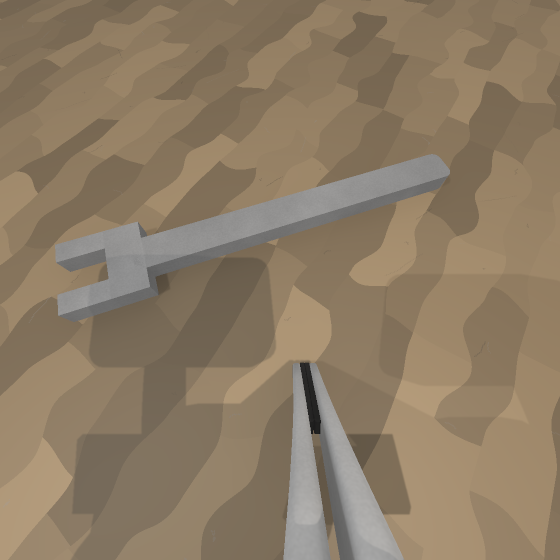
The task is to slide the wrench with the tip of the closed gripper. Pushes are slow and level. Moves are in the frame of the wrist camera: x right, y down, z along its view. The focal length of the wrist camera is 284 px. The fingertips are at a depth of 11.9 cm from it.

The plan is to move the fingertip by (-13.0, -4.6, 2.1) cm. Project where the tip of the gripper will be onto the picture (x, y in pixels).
(36, 260)

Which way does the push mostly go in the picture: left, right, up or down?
left

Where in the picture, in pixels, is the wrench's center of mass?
(252, 226)

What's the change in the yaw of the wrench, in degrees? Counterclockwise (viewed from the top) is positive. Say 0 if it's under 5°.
-13
